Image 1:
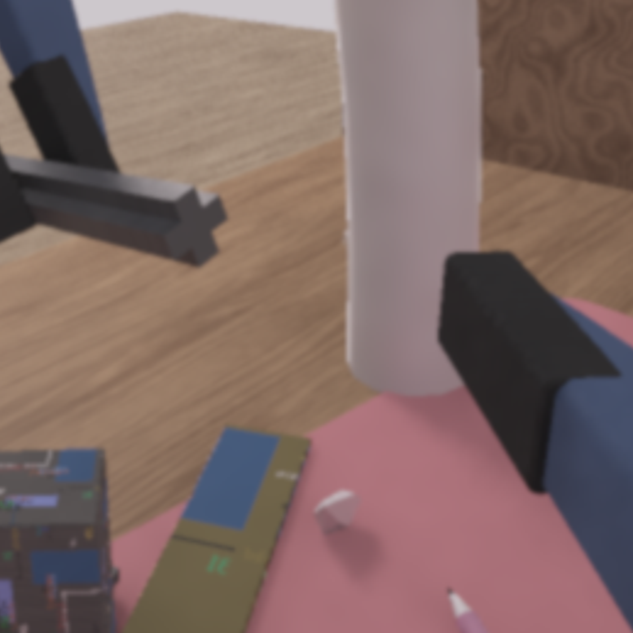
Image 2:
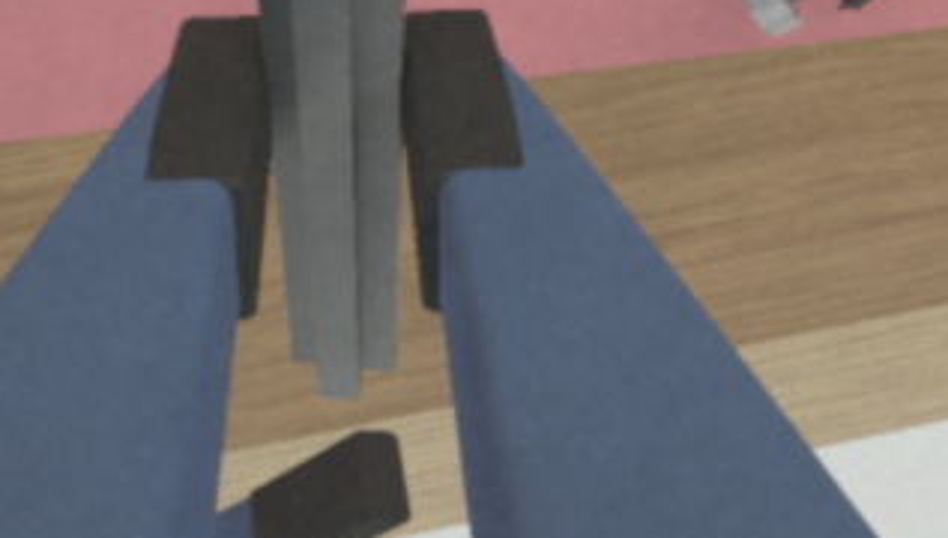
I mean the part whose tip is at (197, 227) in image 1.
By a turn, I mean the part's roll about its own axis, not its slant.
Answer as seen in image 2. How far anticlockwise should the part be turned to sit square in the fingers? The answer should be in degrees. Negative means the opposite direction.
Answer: 9.2
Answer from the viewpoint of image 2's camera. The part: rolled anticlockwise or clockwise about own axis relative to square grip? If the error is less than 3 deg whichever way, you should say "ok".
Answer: Clockwise
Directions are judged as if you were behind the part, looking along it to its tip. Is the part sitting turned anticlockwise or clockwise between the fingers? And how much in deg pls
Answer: 9.2 deg clockwise
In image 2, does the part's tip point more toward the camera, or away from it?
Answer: Away
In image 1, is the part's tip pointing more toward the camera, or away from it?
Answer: Toward
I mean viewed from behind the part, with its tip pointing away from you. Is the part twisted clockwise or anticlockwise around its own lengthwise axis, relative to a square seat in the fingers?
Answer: Clockwise
